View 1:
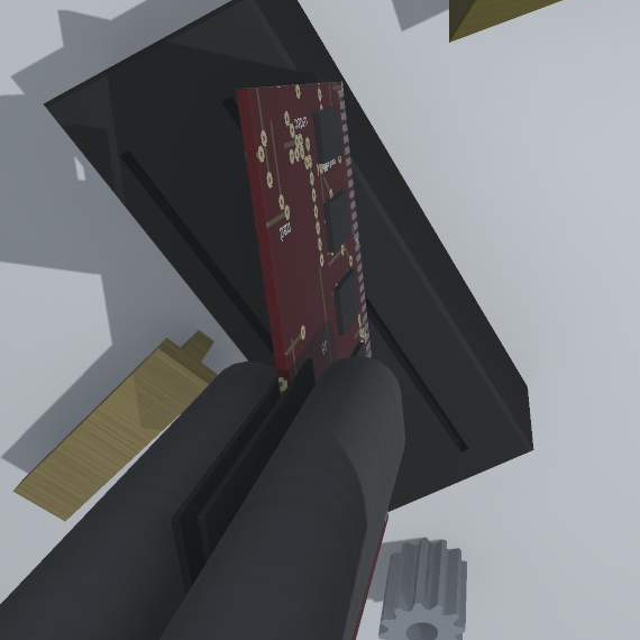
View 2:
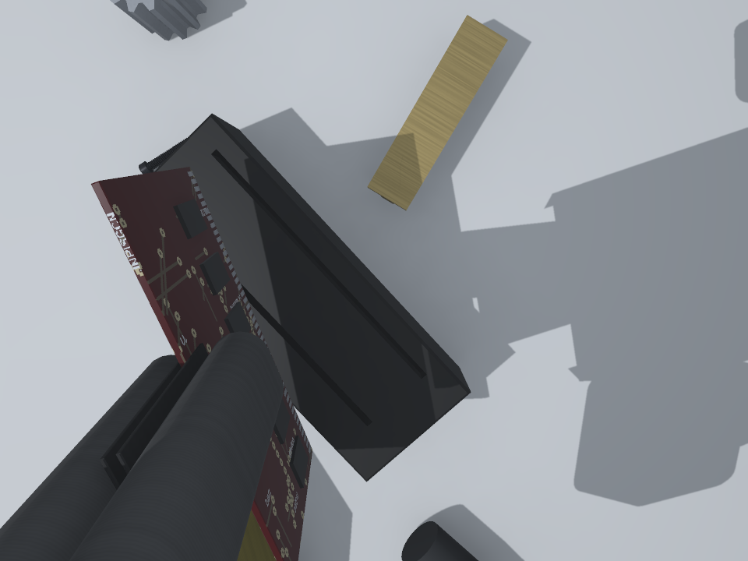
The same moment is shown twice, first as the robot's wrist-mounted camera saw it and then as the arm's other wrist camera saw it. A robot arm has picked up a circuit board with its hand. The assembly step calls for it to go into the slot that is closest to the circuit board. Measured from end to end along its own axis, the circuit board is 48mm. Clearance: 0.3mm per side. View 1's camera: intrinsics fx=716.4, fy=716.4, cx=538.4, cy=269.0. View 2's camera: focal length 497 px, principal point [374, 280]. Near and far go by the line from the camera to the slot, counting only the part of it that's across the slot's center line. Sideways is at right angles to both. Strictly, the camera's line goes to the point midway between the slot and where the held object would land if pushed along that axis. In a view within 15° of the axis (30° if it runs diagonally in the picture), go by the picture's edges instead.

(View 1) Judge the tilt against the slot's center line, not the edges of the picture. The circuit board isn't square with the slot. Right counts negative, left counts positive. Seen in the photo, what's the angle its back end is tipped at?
5°

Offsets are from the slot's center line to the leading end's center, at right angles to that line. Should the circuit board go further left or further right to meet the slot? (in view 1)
left

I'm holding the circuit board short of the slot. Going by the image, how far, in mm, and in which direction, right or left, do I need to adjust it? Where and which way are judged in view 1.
2 mm, left

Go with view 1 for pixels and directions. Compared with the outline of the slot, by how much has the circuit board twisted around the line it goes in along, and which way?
Clockwise, 24°.

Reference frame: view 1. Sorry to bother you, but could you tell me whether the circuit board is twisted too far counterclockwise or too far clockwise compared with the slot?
Clockwise

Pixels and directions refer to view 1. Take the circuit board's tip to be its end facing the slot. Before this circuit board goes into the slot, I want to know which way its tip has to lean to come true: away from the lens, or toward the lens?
Toward the lens
